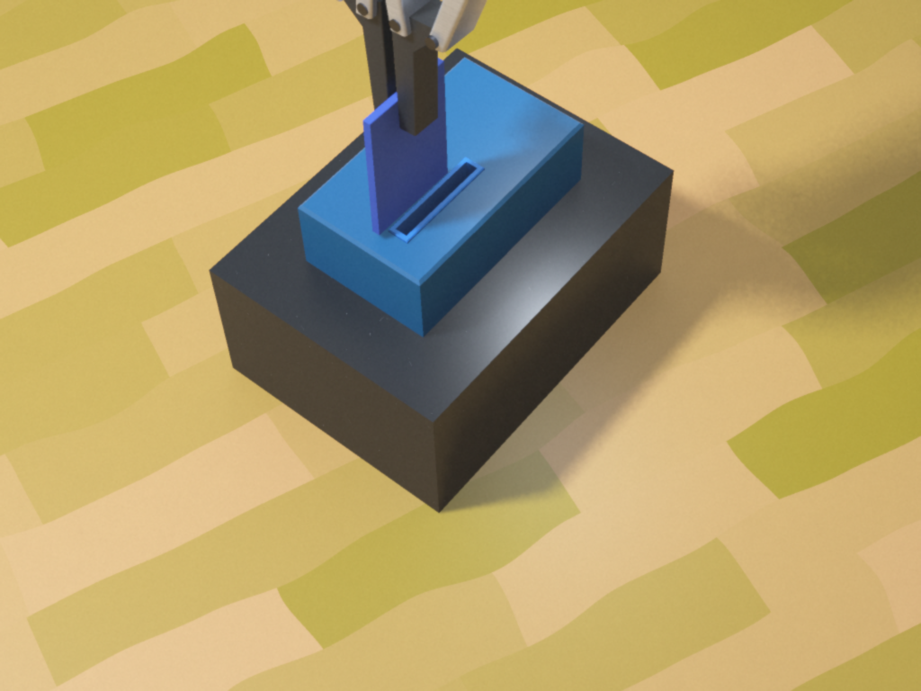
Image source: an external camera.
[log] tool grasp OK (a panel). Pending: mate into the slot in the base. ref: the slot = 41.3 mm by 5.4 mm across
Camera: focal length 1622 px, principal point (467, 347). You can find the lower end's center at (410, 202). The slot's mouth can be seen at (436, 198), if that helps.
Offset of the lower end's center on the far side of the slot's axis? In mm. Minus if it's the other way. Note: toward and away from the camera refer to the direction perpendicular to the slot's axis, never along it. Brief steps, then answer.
Lower end at (410, 202), slot at (436, 198)
Gap along the axis ≈ 0.8 mm
Pushed straight in, it lands at (410, 203)
Its miss has a component of 3.7 px towards the camera
Scale that way ≈ 2.08 px/mm
Offset = 3.7 / 2.08 = 1.8 mm
Answer: -1.8
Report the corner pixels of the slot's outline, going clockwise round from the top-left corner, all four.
(395, 228), (466, 161), (477, 168), (406, 235)
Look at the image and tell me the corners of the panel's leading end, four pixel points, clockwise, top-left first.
(372, 231), (441, 169), (447, 173), (379, 235)
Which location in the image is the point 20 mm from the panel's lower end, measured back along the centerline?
(408, 164)
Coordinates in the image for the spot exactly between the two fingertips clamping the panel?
(406, 115)
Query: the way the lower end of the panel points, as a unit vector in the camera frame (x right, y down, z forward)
[0.01, 0.60, 0.80]
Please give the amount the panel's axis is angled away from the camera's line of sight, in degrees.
42
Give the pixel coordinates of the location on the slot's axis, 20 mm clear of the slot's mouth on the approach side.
(435, 162)
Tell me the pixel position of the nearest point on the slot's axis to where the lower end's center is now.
(436, 196)
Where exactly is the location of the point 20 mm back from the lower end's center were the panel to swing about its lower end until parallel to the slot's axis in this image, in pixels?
(408, 166)
